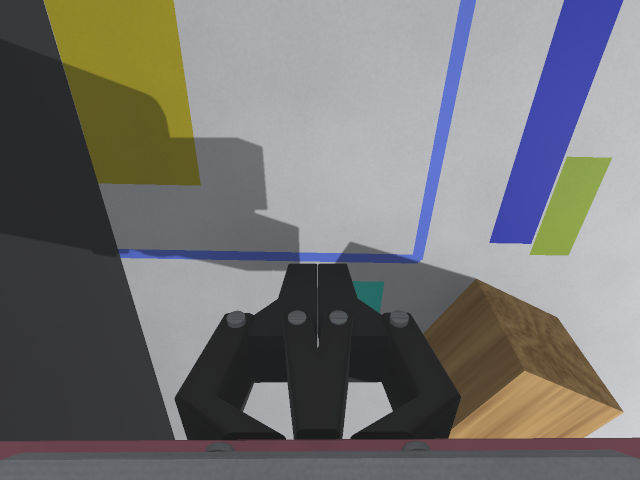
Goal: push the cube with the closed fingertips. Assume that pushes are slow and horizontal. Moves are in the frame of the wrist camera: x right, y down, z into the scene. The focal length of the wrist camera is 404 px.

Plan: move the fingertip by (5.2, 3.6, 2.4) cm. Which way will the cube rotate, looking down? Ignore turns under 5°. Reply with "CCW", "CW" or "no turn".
CCW

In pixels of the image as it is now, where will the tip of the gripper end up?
(456, 373)

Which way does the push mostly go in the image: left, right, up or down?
right

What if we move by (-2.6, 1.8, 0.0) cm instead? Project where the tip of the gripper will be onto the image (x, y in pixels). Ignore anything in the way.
(235, 343)
